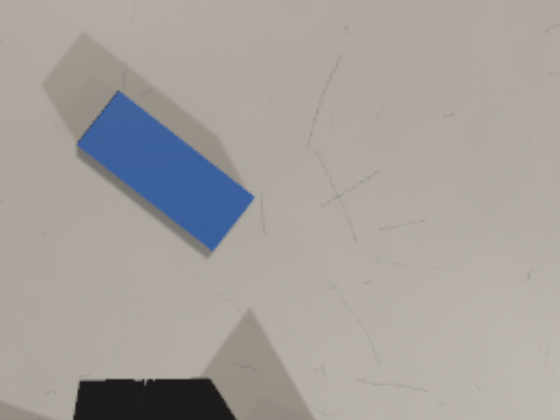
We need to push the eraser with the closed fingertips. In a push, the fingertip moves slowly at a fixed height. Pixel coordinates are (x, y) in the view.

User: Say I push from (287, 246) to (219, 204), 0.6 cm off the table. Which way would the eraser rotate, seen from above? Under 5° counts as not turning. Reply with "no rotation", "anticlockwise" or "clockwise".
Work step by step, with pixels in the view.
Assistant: In the view, it goes mostly left.
The center of mass is at (164, 169).
The push's line passes through the center of mass.
Pushing left, through the center of mass, slides it with almost no turn.
Answer: no rotation
